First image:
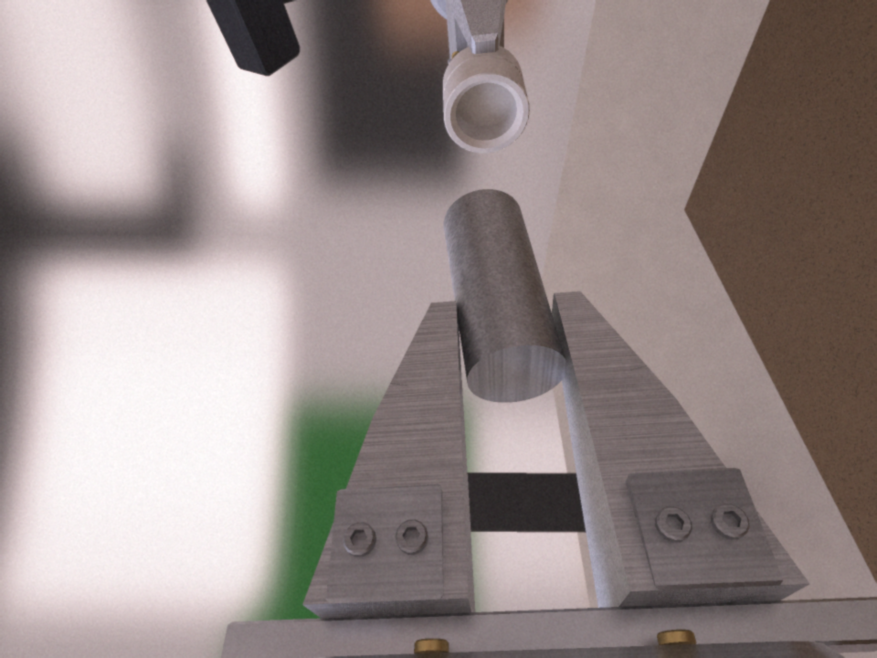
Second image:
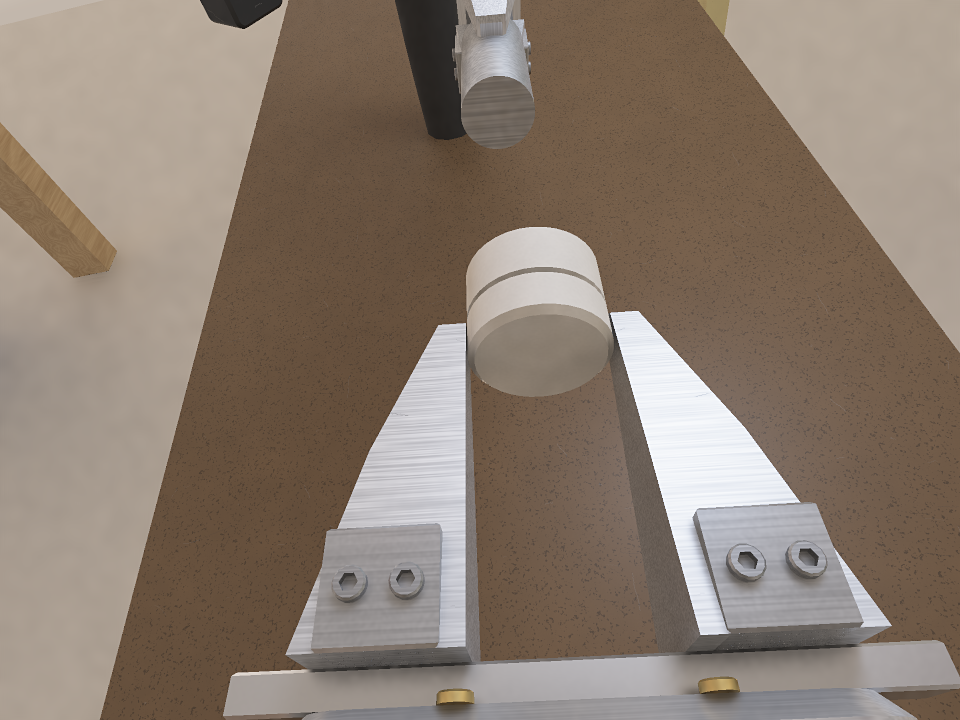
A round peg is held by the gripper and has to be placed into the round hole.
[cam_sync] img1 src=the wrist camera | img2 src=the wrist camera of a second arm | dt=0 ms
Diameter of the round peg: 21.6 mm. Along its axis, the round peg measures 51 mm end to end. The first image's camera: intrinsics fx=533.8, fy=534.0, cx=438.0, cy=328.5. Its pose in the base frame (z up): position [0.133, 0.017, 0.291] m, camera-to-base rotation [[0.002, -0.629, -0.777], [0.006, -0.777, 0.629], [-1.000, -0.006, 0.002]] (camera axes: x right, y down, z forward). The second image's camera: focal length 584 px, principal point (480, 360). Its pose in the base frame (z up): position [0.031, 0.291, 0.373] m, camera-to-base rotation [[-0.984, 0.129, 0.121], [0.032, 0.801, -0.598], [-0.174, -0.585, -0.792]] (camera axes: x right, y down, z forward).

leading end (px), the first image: (482, 221)
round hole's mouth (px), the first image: (486, 115)
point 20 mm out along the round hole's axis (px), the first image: (490, 147)
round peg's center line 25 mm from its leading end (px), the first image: (497, 287)
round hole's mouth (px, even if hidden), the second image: (531, 277)
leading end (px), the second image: (497, 114)
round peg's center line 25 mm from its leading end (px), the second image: (494, 78)
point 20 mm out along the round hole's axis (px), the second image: (525, 221)
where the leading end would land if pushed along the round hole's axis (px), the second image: (511, 261)
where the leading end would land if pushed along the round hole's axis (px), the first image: (470, 105)
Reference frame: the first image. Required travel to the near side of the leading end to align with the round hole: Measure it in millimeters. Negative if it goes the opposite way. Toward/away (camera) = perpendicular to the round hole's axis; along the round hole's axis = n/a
-4.9
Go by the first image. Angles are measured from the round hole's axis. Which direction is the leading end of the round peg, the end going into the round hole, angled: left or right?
left
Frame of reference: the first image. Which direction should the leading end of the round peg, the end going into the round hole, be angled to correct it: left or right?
right
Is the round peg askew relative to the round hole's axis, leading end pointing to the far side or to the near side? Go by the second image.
near side
